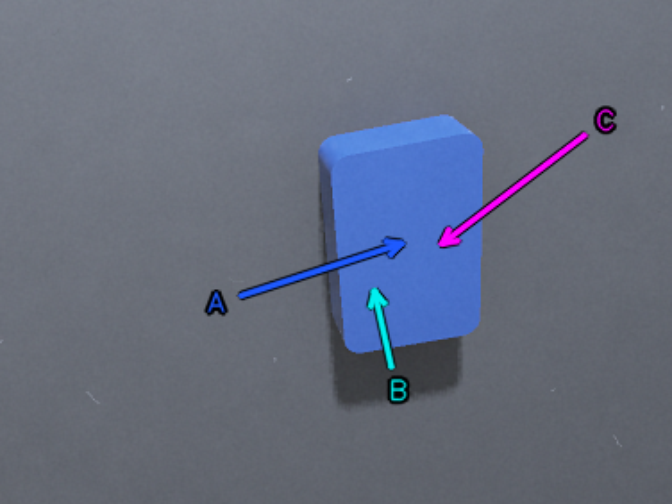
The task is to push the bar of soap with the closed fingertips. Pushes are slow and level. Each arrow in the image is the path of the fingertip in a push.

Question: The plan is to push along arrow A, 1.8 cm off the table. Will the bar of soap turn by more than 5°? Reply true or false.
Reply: false
